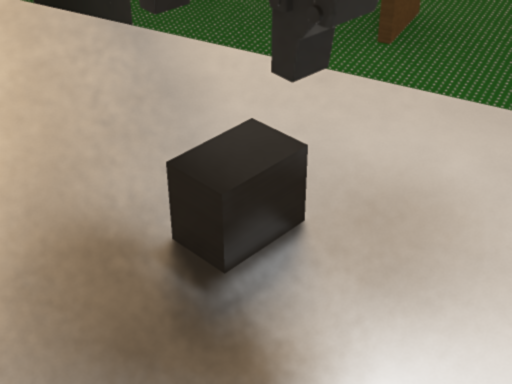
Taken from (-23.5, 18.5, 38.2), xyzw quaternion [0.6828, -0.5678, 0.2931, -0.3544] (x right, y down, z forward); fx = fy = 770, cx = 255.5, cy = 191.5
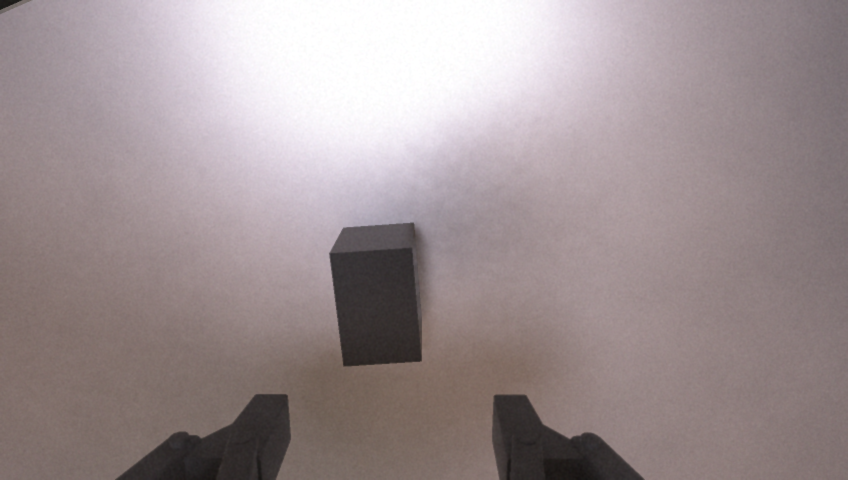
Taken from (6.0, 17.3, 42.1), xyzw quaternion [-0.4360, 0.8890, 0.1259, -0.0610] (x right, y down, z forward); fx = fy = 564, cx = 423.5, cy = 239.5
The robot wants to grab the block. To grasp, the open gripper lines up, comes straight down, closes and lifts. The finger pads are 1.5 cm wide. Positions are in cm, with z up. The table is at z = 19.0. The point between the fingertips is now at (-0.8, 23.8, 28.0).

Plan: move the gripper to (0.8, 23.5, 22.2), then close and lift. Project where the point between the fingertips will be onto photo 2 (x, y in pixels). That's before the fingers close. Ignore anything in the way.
(376, 294)

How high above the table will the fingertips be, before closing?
3.2 cm

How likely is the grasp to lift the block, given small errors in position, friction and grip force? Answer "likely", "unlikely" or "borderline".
likely
